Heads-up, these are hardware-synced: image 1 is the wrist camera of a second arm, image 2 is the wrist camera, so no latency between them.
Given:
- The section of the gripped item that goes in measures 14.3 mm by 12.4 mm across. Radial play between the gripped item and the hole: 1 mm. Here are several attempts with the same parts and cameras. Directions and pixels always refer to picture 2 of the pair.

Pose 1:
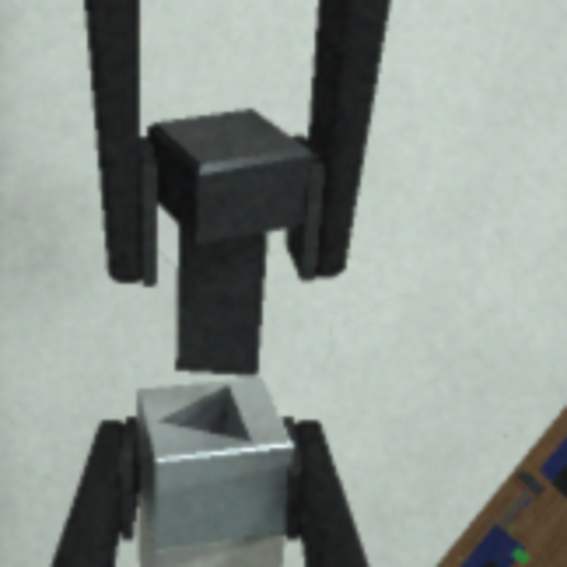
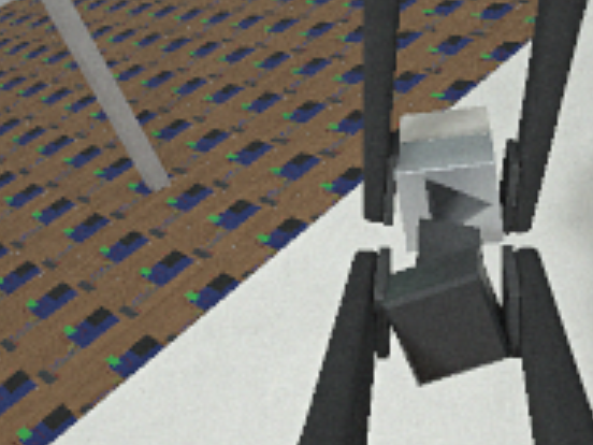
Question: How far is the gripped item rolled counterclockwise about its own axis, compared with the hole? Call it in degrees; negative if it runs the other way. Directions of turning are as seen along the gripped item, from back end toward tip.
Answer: 13
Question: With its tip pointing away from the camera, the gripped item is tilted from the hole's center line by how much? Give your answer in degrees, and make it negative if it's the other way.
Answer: 2
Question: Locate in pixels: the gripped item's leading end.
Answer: (446, 238)
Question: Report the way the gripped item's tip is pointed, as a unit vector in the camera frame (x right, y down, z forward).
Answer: [0.01, -0.33, 0.94]

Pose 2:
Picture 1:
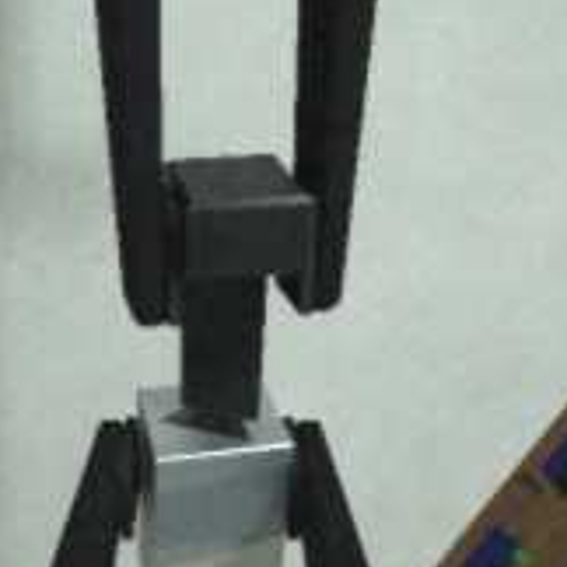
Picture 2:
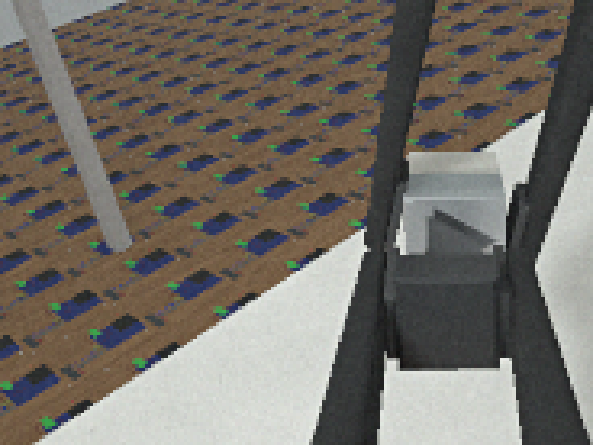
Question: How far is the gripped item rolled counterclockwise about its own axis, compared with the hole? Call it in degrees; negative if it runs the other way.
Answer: 0
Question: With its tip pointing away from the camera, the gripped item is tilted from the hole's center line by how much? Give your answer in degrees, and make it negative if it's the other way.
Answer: -1
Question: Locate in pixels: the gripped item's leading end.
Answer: (445, 243)
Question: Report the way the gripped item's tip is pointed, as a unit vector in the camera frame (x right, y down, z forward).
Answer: [0.01, -0.27, 0.96]

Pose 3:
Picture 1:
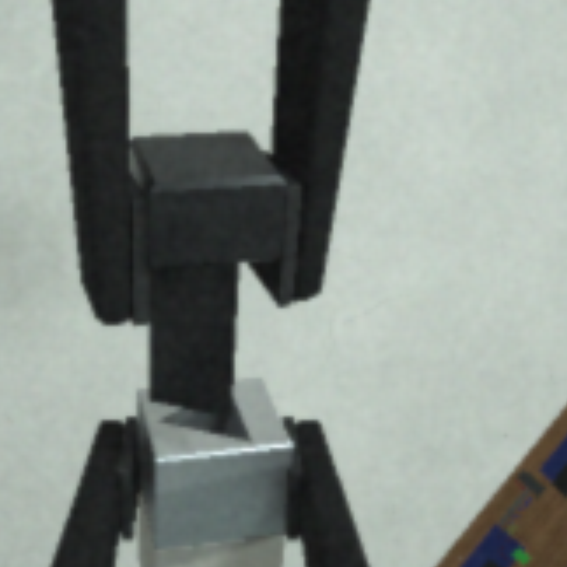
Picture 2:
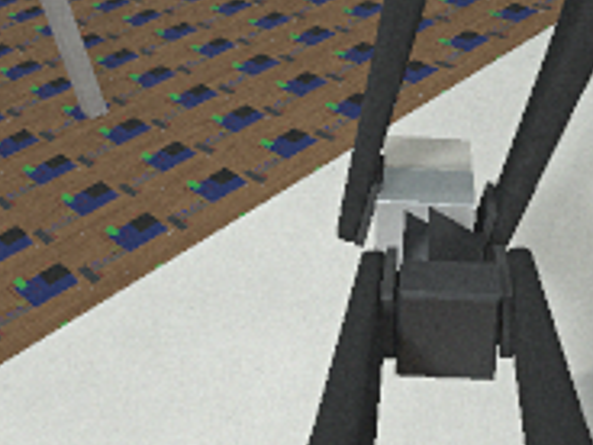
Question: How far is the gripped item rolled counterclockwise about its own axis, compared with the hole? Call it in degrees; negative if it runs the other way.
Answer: 0
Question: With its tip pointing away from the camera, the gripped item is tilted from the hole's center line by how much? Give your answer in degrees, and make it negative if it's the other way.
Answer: 0
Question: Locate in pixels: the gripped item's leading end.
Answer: (445, 234)
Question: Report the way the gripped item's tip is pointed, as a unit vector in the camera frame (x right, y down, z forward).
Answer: [0.01, -0.38, 0.92]

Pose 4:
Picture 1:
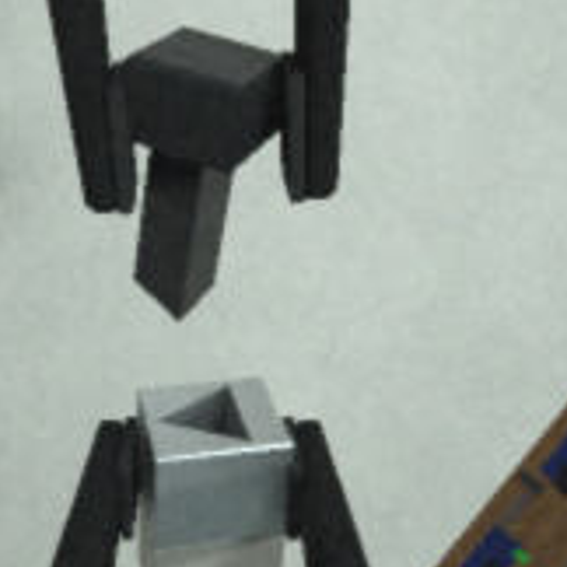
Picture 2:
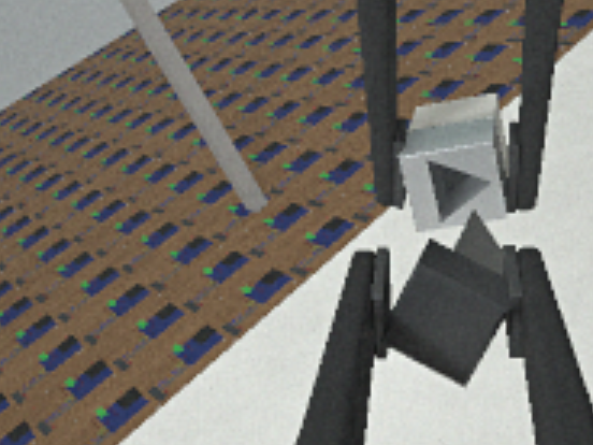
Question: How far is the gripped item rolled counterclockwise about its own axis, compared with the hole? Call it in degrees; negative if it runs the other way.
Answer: -36
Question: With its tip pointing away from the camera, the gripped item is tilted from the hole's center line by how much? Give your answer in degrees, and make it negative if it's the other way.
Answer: 2
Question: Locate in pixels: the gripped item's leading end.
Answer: (476, 241)
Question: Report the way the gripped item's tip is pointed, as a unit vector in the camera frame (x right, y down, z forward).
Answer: [0.21, -0.29, 0.93]

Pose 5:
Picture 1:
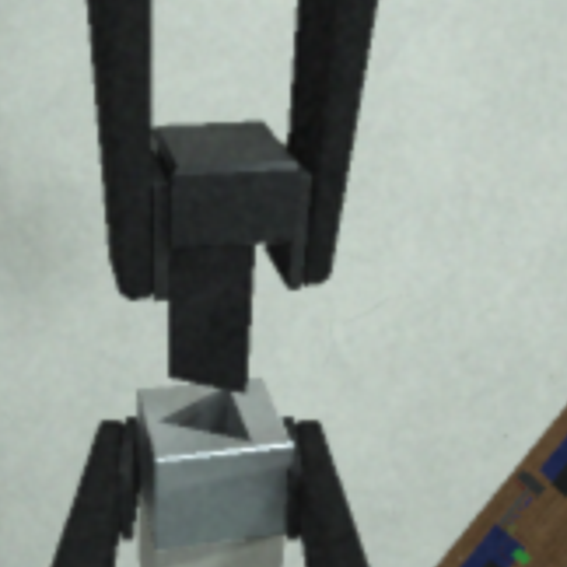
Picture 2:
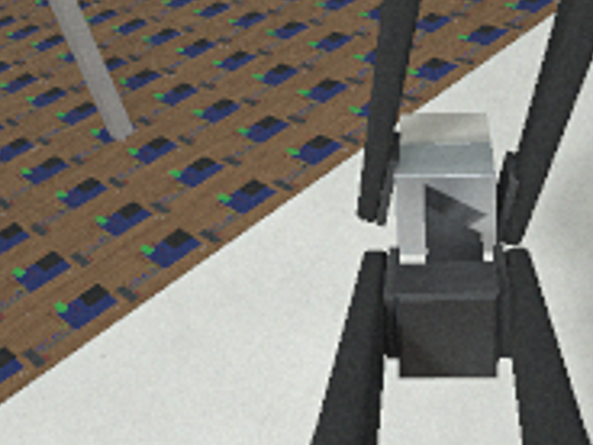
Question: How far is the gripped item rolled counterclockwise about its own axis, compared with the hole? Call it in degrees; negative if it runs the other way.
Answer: 0
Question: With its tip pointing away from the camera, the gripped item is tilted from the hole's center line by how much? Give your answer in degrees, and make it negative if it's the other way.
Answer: 0
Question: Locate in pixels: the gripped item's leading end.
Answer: (445, 233)
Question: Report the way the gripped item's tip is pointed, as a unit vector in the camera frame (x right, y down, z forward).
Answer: [0.01, -0.39, 0.92]
